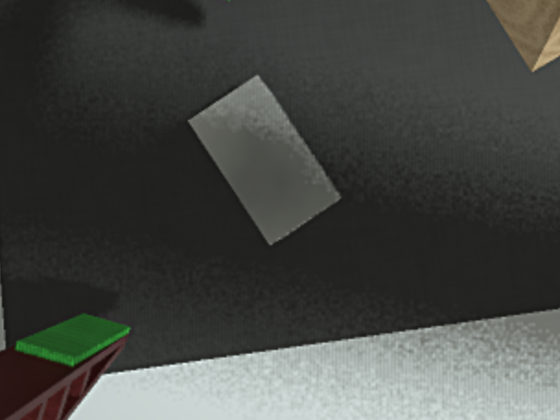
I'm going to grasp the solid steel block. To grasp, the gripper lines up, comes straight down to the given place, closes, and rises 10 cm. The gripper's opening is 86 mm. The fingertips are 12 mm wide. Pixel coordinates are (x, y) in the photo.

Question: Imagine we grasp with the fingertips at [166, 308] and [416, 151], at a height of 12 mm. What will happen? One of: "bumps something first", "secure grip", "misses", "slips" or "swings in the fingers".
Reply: secure grip
